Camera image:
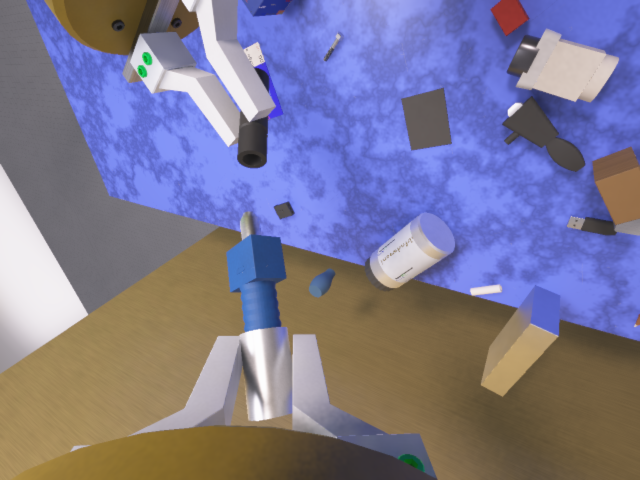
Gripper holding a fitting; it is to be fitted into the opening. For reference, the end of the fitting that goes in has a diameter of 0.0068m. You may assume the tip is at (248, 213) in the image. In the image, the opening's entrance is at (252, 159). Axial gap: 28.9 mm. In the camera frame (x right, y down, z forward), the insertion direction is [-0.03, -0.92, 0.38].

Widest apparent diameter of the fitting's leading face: 11 px
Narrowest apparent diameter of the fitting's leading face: 5 px
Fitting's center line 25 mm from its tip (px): (257, 282)
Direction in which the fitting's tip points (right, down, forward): [-0.17, -0.94, 0.30]
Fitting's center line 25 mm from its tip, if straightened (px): (245, 282)
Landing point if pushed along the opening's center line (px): (252, 146)

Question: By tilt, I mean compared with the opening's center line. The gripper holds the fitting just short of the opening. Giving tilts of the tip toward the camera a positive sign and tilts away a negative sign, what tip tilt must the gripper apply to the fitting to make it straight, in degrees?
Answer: -3°

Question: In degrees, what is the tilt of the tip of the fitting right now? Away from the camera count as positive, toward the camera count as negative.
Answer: -3°

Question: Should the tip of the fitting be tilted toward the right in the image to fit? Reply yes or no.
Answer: yes

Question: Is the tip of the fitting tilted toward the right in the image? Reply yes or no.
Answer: no

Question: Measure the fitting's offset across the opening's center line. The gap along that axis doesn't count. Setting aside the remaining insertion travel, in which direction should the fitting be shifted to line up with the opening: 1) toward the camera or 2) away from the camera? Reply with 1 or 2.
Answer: 2

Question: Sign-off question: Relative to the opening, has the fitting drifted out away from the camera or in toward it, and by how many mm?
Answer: In toward the camera, 8 mm
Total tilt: 10 deg
